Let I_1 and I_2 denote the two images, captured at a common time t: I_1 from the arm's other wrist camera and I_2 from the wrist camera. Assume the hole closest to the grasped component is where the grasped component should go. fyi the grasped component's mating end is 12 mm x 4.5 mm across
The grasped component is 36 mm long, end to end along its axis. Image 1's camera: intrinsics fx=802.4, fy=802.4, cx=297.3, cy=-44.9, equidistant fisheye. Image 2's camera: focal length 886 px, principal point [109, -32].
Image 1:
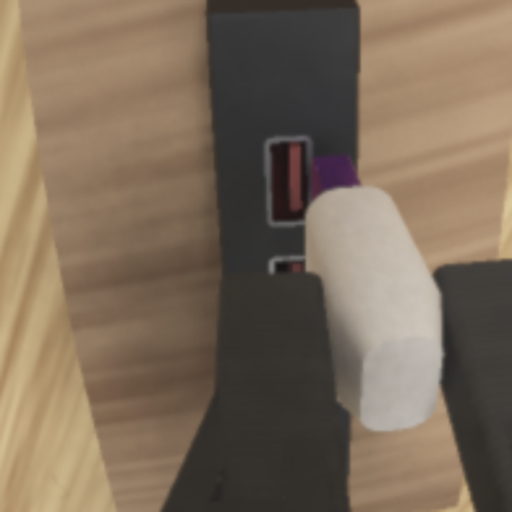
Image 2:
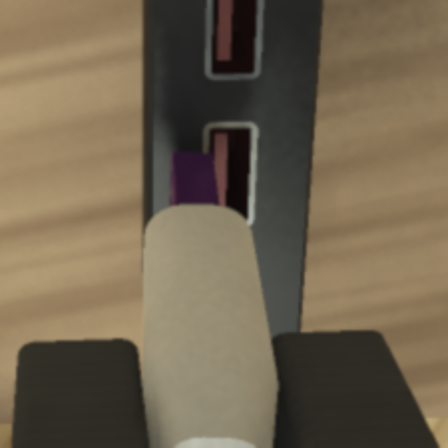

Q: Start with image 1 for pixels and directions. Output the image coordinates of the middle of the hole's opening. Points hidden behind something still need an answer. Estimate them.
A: [289, 182]
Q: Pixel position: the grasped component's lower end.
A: [330, 197]
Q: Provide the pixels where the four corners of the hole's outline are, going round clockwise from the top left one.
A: [269, 142], [307, 139], [308, 220], [272, 222]
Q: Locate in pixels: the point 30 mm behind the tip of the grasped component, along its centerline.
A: [386, 347]
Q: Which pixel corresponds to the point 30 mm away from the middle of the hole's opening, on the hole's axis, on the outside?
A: [315, 333]
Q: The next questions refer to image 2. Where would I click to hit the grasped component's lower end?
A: [190, 199]
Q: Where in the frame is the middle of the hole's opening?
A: [228, 175]
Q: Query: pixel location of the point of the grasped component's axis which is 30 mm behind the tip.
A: [208, 432]
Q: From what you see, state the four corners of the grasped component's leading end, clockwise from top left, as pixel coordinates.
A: [170, 150], [213, 151], [209, 245], [168, 244]
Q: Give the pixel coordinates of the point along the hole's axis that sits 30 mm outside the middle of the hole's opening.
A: [278, 375]
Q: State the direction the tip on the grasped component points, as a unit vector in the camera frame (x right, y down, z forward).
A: [0.04, -0.35, 0.94]
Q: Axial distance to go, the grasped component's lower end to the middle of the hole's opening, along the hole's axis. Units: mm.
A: 4.4 mm
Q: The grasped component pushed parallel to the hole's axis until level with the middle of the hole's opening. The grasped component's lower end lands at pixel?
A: [186, 177]
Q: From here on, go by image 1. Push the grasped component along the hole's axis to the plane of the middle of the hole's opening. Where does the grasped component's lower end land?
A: [325, 179]
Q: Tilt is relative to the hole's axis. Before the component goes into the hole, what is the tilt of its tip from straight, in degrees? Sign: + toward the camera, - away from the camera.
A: -1.6°
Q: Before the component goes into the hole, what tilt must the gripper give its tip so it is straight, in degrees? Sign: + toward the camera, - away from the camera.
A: +1.6°
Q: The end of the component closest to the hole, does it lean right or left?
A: It leans left.
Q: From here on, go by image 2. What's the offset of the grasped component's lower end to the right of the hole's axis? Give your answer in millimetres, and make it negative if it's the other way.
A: -4.7
